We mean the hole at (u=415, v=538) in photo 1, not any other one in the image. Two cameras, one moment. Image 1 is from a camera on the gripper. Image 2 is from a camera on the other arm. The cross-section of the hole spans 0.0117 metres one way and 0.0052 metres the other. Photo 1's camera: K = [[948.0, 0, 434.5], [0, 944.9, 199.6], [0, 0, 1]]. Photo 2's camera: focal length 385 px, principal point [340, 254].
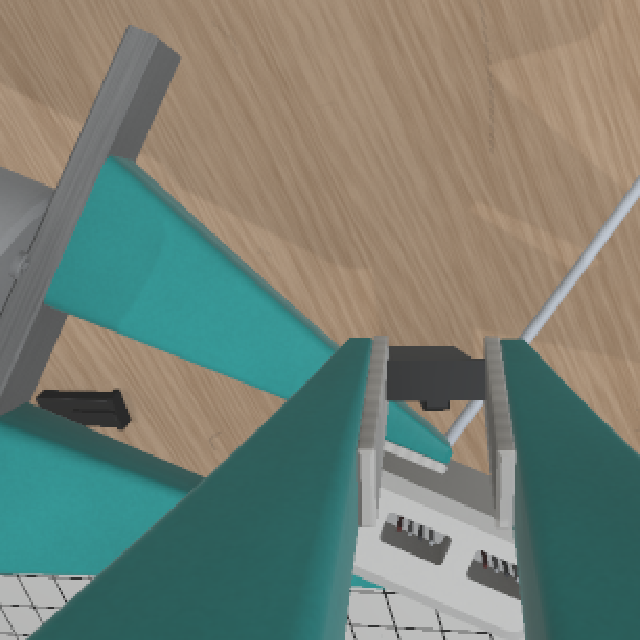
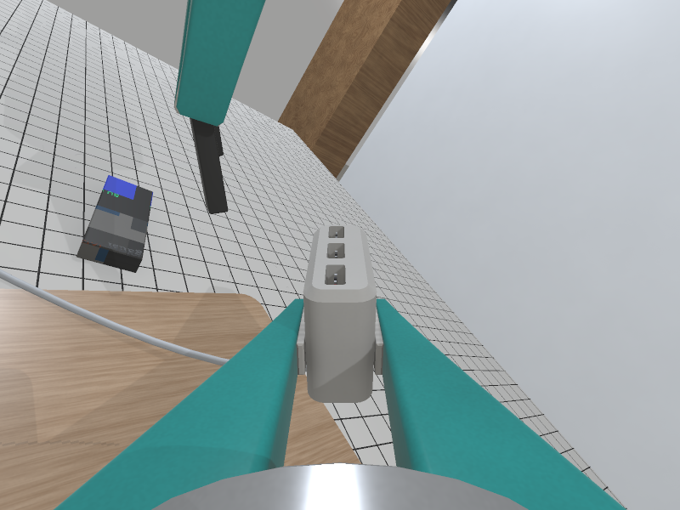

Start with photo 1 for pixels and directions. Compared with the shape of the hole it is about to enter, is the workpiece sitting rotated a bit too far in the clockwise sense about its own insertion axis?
No

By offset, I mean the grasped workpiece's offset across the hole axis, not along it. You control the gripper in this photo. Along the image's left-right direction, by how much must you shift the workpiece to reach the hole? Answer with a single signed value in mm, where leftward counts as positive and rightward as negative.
+1.2 mm

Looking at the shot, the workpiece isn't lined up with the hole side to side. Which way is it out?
Right

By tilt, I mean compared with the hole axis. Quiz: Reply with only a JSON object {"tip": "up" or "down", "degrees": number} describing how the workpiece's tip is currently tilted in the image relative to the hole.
{"tip": "down", "degrees": 2}

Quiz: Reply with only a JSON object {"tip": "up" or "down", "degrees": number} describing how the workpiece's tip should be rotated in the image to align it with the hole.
{"tip": "up", "degrees": 2}

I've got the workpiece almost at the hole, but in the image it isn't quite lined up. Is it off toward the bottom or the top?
top

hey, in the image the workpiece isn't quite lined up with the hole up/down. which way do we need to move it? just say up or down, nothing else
down

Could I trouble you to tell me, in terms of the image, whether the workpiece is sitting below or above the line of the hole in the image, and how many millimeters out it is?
Above, 32.2 mm

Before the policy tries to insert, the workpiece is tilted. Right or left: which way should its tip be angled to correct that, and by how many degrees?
Right, 5 degrees
